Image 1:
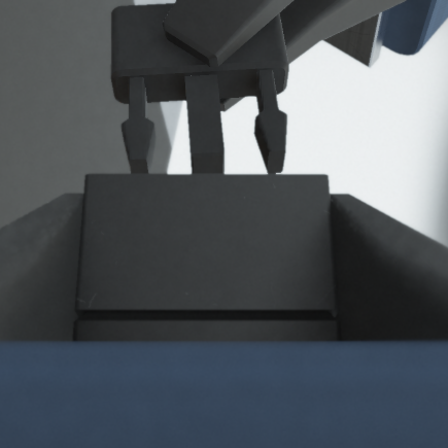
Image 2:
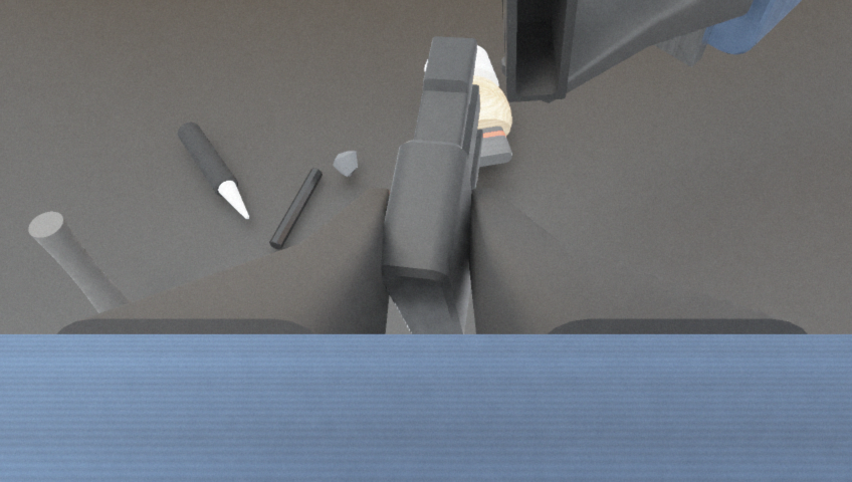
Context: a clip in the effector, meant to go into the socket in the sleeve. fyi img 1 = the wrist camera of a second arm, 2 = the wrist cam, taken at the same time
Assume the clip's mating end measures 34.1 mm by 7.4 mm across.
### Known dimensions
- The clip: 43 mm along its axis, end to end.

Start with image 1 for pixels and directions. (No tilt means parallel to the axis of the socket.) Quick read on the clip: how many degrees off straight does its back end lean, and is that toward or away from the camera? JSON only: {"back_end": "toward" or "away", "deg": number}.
{"back_end": "away", "deg": 8}
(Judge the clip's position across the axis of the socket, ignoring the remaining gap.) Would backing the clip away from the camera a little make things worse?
Yes
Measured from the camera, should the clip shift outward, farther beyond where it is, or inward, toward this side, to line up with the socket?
Inward
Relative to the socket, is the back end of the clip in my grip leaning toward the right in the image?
No
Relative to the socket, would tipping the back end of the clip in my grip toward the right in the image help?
Yes
